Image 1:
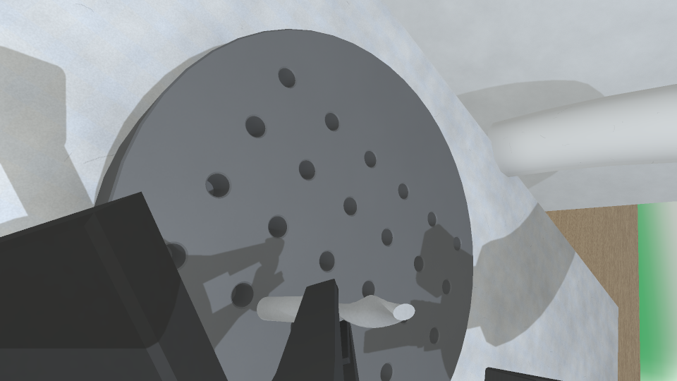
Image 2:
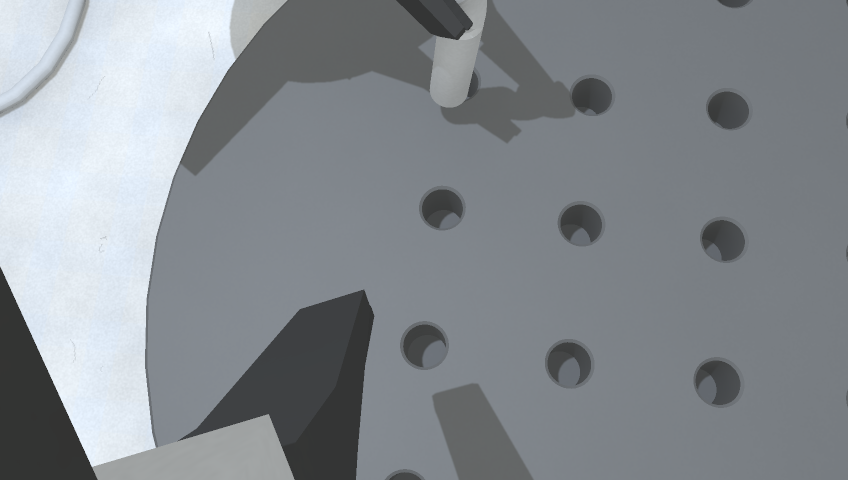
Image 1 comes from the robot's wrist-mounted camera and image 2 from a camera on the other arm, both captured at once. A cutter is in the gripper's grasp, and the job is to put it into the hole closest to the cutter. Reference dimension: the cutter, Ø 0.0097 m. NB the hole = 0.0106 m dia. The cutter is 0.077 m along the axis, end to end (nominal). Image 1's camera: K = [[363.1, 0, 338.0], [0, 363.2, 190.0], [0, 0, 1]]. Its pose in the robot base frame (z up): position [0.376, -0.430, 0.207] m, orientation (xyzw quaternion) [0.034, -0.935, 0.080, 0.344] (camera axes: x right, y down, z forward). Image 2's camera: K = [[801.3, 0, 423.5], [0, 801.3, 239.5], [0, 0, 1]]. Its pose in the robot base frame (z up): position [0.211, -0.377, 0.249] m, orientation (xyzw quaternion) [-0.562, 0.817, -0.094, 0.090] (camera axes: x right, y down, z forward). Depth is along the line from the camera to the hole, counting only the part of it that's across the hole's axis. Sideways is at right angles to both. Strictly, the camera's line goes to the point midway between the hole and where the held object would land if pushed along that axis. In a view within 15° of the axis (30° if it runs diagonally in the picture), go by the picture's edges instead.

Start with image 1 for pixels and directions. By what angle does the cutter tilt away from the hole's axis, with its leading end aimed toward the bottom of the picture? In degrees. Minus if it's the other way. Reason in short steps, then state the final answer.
Leading end at (265, 308)
50 mm back along its center line: (341, 310)
If it were straight, that would be at (341, 326)
The difference has a component of 15.8 px toward the top of the picture
At about 3.19 px/mm, that's 15.8 / 3.19 = 5.0 mm
Its rear end leans asin(5.0 / 50) = 6° that way, so its leading end points toward the bottom of the picture
Answer: 6
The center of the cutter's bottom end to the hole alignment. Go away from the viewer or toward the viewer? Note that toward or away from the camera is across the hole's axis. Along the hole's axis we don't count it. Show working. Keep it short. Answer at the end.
Image 1: leading end at (265, 308), hole at (243, 295)
Image 2: leading end at (448, 91), hole at (458, 81)
Let g be the gap along the axis, d the offset away from image 1's camera, and s the offset downward in image 1
s ≈ 3.4 mm
In image 1 it looks 10.6 mm out along the axis: 0.45 g + 0.89 d - 0.02 s = 10.6
In image 2 it looks -2.5 mm out along the axis: 0.44 g - 0.89 d - 0.1 s = -2.5
Solving: g = 9.6 mm, d = 7.2 mm
Answer: toward
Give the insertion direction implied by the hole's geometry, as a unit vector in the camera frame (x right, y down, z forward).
[-0.65, 0.13, 0.75]
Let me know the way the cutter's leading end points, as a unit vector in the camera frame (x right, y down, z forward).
[-0.65, 0.22, 0.72]
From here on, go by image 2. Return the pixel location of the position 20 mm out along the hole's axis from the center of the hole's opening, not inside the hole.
(458, 45)
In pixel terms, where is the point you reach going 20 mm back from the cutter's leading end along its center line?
(455, 51)
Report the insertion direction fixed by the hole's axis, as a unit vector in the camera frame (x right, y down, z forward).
[0.04, 0.25, 0.97]
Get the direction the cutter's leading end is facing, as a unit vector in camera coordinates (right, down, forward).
[-0.05, 0.28, 0.96]
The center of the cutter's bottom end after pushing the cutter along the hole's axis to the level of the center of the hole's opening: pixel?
(449, 107)
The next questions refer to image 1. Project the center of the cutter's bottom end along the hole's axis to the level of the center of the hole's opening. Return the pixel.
(255, 305)
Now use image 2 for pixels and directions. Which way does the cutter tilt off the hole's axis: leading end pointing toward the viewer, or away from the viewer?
toward
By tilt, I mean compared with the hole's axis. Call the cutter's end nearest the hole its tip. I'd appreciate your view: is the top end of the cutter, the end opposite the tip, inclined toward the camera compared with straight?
No
